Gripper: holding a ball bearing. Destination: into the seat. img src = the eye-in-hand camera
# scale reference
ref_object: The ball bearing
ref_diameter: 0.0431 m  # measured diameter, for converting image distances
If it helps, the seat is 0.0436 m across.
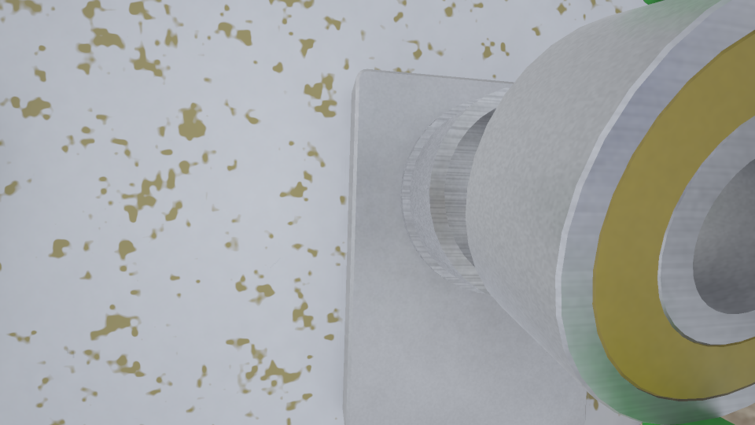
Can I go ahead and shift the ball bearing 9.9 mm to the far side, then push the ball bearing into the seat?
Not yet. Swing the ball bearing's tail end 15 degrees toward the top of the picture and 3 degrees to the near side, pivoting on its leading end. Then make that move, and push it straight in.

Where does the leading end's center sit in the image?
[615, 191]

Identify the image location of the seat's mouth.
[535, 195]

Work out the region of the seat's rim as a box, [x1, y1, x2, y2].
[445, 99, 618, 288]

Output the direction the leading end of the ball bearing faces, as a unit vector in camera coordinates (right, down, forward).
[-0.22, -0.28, 0.94]

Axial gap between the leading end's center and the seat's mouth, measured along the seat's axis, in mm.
33.3 mm

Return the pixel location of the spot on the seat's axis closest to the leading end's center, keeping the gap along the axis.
[679, 191]

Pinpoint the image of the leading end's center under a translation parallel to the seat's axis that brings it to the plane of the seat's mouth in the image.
[494, 195]
